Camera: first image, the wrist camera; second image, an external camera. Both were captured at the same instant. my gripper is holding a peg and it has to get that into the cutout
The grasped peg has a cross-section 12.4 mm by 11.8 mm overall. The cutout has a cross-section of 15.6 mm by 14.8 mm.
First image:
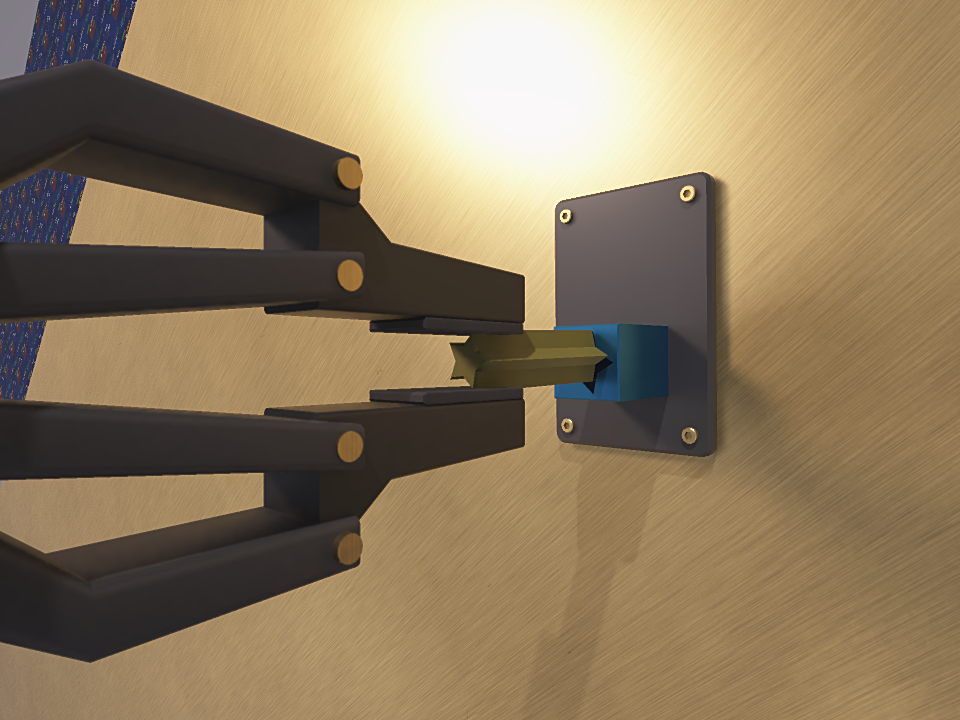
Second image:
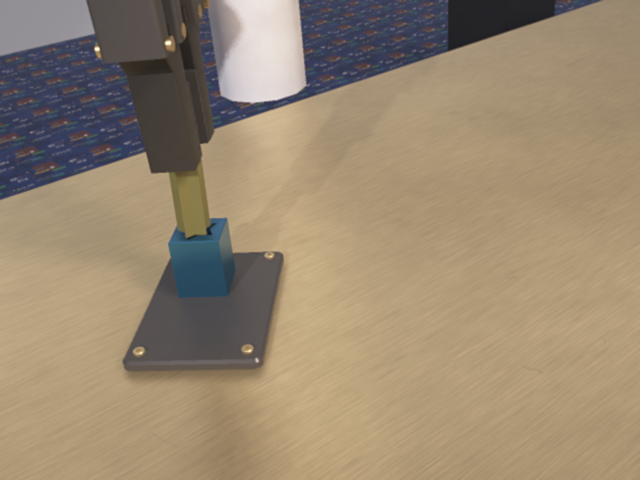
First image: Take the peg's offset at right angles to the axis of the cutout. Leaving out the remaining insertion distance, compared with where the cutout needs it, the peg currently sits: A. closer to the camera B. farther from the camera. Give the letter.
A
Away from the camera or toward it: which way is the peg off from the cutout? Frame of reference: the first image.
toward
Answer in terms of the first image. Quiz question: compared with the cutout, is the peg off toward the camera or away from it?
Toward it
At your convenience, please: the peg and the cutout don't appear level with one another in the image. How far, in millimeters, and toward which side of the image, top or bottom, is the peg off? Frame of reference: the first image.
Toward the top, 2 mm
